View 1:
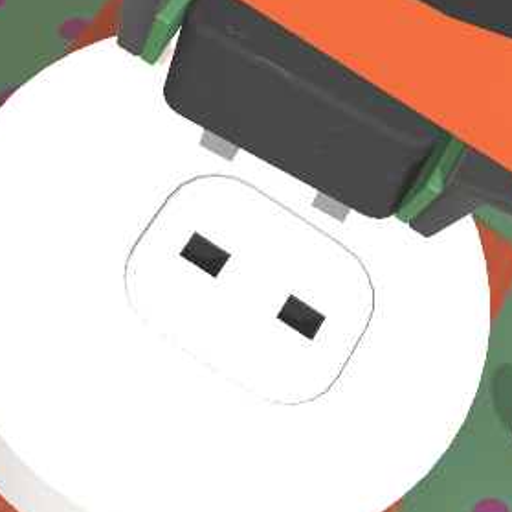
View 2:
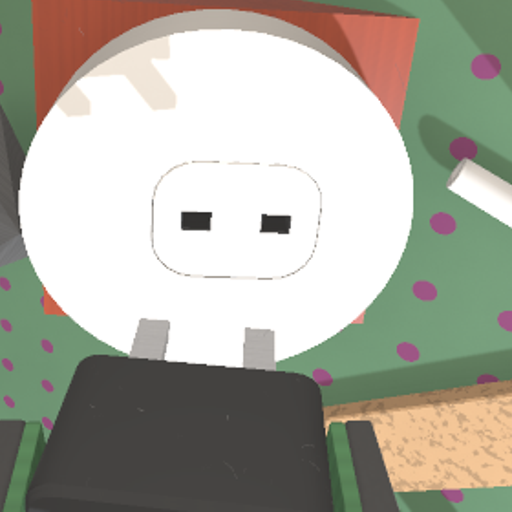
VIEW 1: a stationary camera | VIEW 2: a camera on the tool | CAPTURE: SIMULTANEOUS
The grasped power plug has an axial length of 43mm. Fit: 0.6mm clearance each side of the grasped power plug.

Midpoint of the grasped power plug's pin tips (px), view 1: (275, 177)
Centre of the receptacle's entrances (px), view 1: (253, 286)
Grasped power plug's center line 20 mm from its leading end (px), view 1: (301, 116)
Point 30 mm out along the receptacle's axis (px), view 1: (301, 223)
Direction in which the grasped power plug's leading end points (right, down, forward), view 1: [-0.33, 0.55, 0.77]
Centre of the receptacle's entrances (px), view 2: (236, 222)
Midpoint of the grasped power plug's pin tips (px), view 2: (206, 329)
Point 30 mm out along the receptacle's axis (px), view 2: (244, 299)
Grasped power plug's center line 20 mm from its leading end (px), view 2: (195, 412)
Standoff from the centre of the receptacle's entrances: 39.1 mm
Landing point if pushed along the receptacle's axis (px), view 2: (205, 222)
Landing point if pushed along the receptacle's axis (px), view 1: (215, 263)
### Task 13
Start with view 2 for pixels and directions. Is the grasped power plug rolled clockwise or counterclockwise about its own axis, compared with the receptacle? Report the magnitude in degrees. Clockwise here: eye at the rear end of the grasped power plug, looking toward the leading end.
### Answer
2 degrees counterclockwise
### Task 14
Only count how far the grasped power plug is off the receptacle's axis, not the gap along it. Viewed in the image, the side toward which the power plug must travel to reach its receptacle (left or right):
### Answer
Right
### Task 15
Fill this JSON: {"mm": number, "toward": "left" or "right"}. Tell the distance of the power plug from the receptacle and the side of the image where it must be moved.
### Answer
{"mm": 8.5, "toward": "right"}
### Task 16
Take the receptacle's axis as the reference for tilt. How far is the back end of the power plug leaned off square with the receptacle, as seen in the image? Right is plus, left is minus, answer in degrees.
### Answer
-6°
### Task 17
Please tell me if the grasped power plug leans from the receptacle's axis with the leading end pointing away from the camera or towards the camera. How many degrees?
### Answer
2 degrees away
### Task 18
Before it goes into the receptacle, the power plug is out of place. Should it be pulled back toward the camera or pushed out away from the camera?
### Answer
Pushed out
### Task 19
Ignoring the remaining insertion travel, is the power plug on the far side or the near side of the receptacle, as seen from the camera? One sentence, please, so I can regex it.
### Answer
It is on the near side.
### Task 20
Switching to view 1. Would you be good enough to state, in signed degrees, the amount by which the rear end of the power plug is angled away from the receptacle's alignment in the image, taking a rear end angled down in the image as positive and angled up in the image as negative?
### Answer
-4°
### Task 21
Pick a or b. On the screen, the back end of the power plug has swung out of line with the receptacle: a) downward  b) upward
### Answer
b
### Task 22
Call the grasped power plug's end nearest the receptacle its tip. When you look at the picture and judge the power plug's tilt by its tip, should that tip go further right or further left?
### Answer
The tip should go further left.
